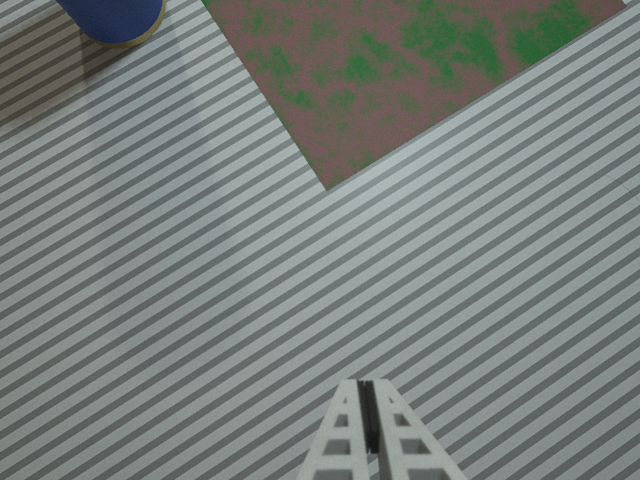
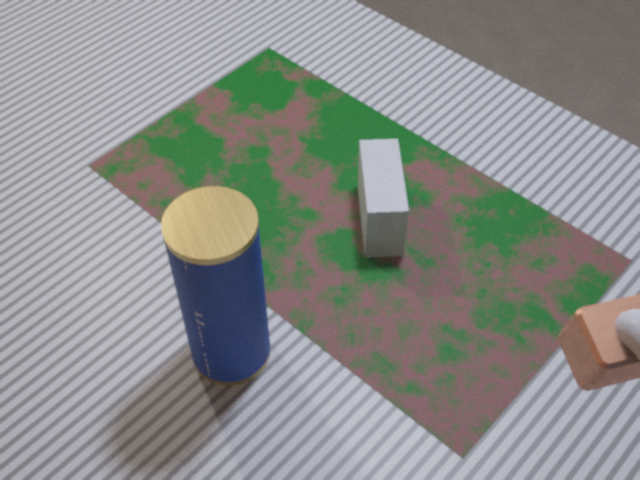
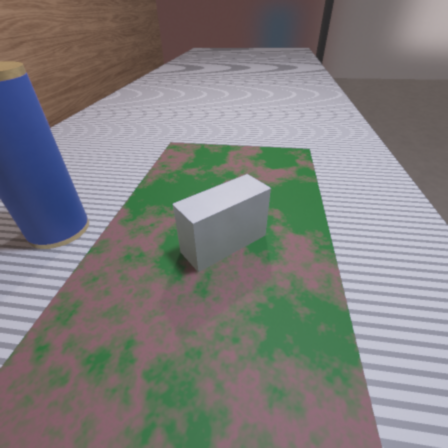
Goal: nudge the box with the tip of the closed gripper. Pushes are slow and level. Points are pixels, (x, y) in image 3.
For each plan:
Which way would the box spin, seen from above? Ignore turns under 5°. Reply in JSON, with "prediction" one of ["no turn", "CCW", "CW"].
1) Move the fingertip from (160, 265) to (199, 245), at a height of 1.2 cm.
{"prediction": "no turn"}
